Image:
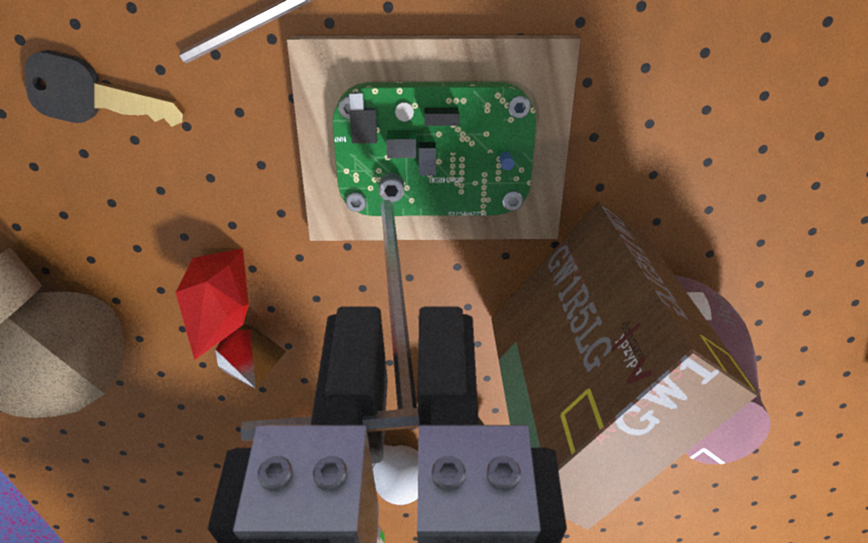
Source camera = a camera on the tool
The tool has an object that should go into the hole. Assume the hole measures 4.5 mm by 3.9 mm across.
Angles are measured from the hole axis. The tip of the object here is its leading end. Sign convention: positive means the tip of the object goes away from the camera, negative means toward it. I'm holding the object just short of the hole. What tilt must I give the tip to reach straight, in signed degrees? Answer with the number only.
3

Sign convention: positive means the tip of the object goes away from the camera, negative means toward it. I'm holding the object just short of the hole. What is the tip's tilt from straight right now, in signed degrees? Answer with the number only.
-3

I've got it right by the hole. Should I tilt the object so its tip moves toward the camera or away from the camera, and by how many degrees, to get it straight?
Tip away from the camera, 3°

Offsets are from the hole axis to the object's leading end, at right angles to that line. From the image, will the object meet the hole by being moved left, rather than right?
No

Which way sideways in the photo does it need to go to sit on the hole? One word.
right

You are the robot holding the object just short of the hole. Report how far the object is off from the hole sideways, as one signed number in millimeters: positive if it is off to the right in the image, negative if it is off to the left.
-0.8 mm

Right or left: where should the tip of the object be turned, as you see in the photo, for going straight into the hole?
right

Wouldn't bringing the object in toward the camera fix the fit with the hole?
Yes

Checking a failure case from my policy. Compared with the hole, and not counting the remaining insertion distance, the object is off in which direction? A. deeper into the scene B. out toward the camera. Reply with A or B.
A
